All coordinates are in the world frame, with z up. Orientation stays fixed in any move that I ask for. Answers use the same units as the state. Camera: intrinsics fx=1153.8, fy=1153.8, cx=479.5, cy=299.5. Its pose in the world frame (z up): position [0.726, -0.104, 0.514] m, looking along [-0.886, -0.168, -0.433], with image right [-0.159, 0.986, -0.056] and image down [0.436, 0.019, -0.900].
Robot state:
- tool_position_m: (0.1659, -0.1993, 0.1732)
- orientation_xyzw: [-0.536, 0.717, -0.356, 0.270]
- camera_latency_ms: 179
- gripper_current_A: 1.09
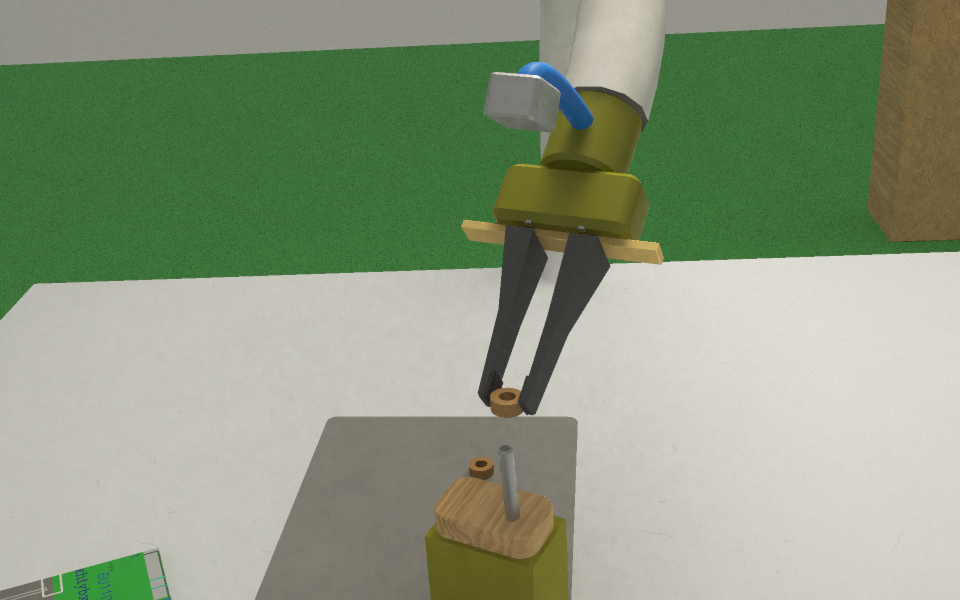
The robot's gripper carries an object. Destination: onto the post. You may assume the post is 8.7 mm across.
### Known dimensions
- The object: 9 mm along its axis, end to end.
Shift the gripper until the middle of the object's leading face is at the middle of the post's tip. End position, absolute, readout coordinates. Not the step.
(0.1750, -0.2004, 0.1525)
